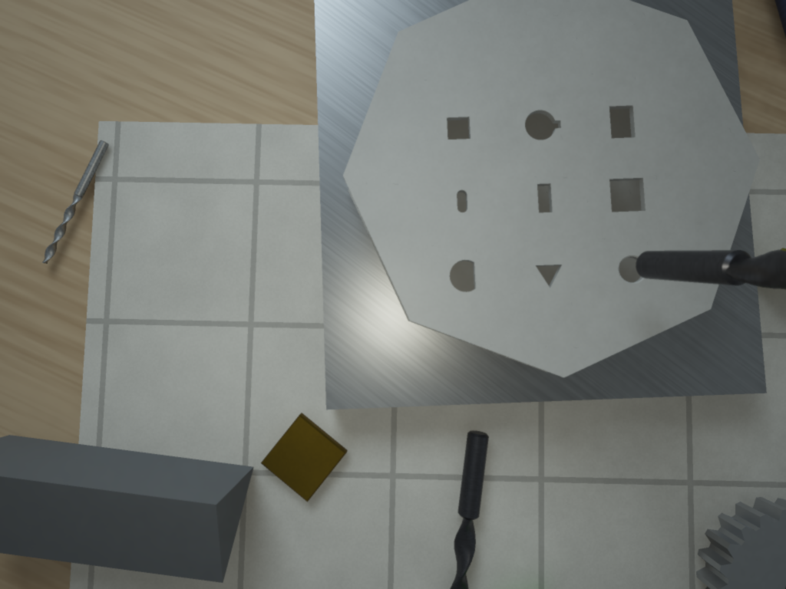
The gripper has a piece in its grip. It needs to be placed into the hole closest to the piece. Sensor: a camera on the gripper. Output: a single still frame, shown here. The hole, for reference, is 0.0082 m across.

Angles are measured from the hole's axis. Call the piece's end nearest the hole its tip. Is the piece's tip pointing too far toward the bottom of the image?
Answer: No
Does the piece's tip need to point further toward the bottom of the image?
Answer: Yes
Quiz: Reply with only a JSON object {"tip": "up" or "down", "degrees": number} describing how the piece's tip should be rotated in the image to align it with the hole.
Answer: {"tip": "down", "degrees": 10}
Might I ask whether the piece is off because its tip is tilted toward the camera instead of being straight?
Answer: Yes
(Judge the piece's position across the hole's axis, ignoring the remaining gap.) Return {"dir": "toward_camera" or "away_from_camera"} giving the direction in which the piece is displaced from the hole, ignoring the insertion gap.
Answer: {"dir": "toward_camera"}
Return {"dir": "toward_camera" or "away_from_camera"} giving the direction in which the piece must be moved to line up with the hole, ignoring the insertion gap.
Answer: {"dir": "away_from_camera"}
